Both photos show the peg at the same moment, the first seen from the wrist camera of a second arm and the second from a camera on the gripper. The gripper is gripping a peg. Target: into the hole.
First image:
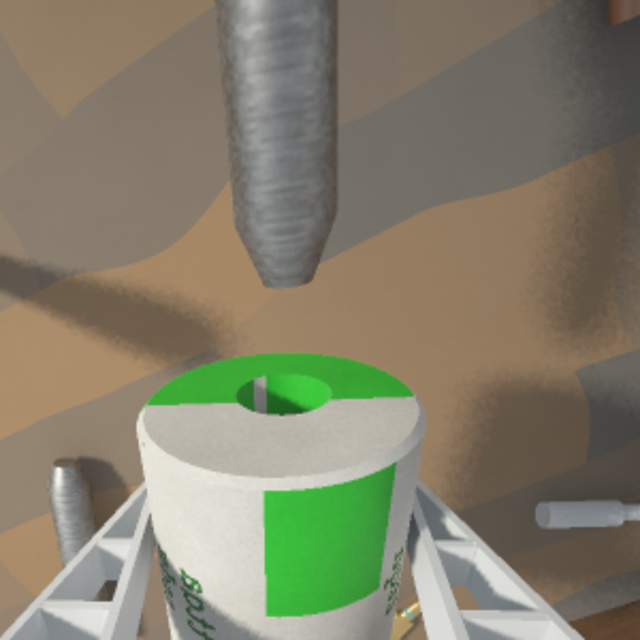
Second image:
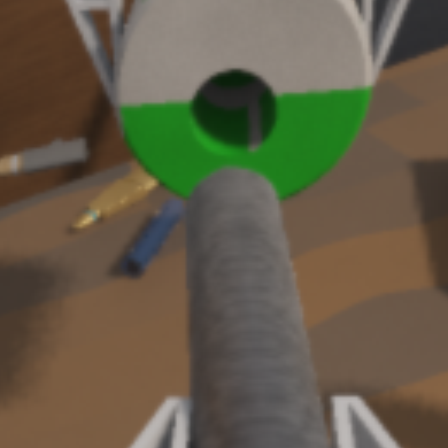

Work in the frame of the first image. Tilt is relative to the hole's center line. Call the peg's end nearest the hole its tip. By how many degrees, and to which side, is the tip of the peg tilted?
3° to the right
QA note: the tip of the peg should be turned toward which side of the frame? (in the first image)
Left
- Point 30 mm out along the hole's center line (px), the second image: (233, 171)
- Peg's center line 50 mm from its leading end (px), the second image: (244, 324)
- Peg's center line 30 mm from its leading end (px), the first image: (279, 85)
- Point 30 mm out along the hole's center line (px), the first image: (283, 226)
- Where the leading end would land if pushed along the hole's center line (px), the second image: (229, 152)
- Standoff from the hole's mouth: 18.9 mm
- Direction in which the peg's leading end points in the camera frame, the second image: [0.06, -0.63, 0.77]
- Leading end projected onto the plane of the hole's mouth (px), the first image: (287, 375)
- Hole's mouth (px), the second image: (233, 114)
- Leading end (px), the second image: (229, 188)
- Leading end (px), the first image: (288, 281)
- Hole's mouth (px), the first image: (283, 393)
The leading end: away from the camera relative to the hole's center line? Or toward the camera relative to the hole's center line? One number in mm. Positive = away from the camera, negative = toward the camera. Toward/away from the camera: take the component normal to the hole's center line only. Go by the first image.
8.3
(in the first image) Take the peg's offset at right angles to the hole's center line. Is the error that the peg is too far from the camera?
Yes
